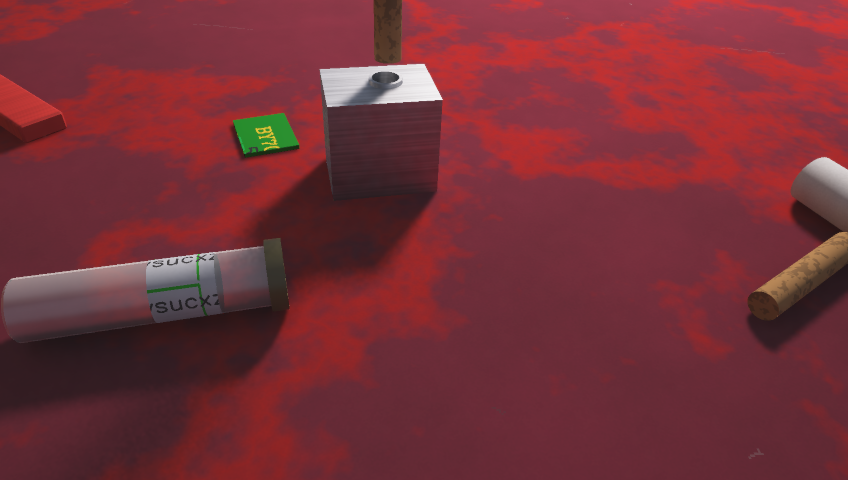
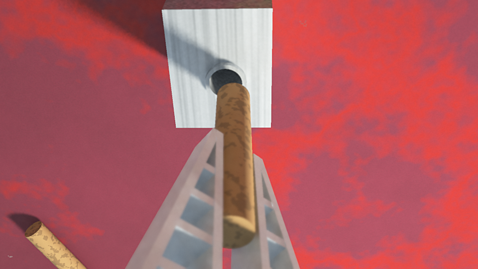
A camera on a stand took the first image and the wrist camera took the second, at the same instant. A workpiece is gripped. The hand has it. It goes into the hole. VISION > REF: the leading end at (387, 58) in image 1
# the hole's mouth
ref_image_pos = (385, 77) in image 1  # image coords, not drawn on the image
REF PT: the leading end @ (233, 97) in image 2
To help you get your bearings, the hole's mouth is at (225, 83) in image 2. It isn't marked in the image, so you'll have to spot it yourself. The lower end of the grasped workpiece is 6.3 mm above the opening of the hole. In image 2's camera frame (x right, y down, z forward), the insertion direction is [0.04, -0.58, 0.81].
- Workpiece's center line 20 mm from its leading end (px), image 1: (387, 4)
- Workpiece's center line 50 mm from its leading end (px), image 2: (231, 212)
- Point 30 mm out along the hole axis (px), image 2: (219, 139)
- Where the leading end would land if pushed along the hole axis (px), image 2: (234, 87)
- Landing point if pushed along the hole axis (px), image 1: (387, 74)

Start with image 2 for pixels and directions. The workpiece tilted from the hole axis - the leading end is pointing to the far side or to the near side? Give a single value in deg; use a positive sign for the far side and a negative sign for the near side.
-0.1

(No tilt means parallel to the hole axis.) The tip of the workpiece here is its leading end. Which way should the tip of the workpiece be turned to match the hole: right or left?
Right

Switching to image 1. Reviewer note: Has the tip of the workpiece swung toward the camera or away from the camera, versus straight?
The tip has swung 2.0° toward the camera.

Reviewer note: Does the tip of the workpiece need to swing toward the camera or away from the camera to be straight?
The tip needs to swing 2.0° away from the camera.
